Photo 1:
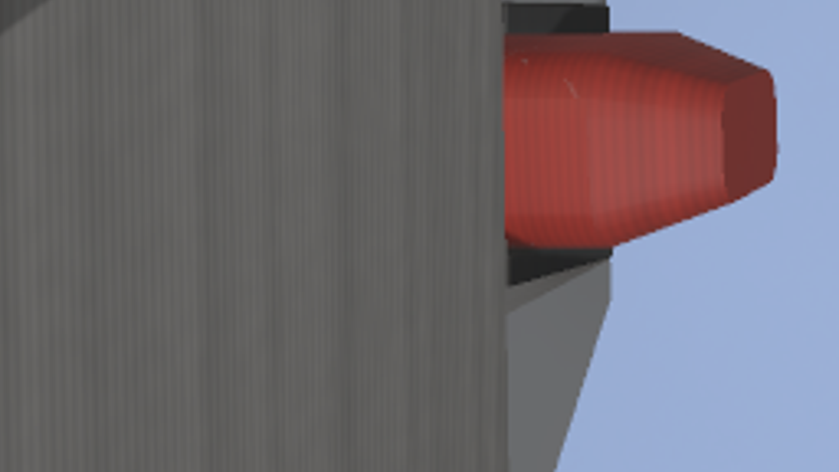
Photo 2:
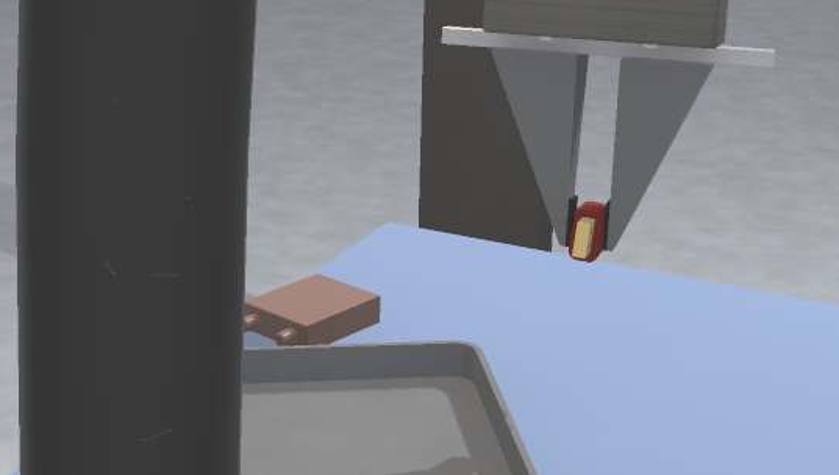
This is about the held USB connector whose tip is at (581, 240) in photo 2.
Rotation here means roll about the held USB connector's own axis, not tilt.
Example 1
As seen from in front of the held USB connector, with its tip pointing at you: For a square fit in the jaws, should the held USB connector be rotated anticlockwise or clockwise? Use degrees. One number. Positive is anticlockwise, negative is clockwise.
+4
